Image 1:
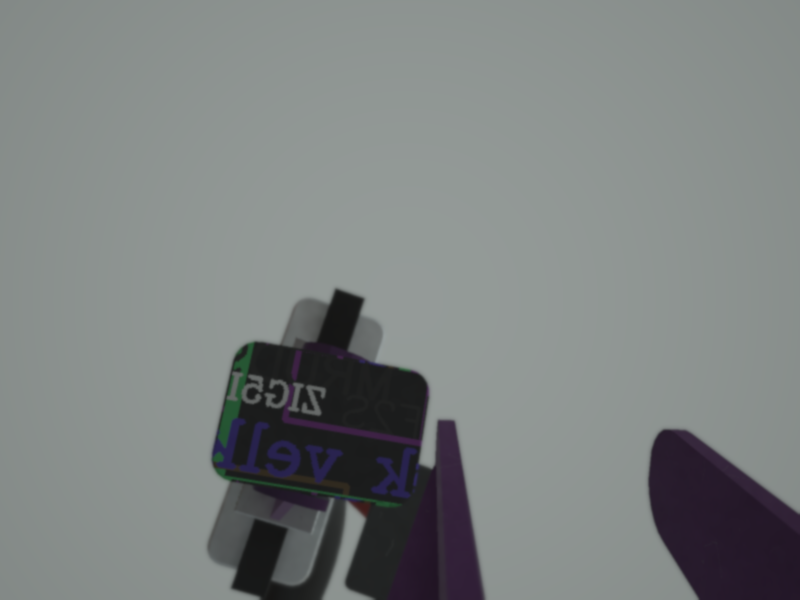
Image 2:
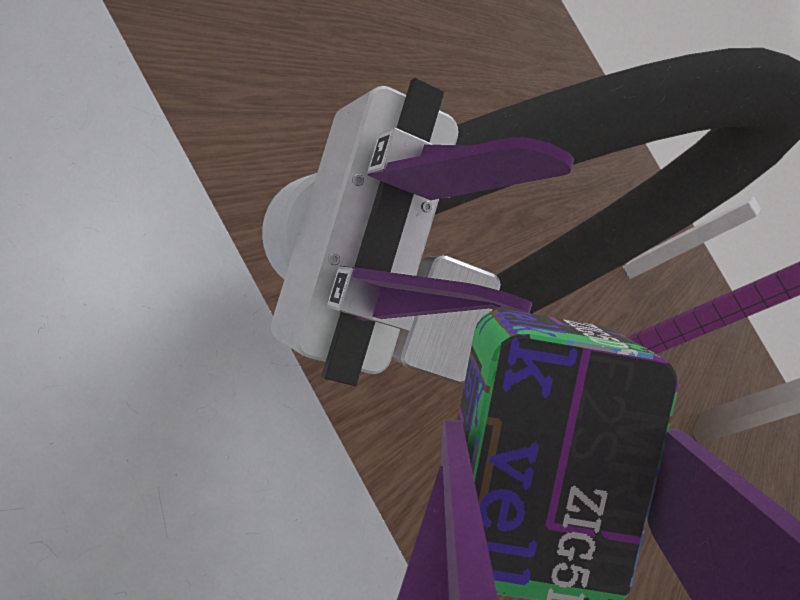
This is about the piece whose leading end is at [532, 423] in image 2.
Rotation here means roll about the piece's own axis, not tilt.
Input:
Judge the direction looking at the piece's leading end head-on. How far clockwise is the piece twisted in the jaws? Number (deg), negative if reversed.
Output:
-8

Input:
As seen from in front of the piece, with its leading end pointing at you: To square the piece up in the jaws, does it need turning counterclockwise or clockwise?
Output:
Clockwise

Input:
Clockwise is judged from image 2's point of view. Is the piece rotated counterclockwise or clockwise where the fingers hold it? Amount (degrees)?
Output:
Clockwise, 8°
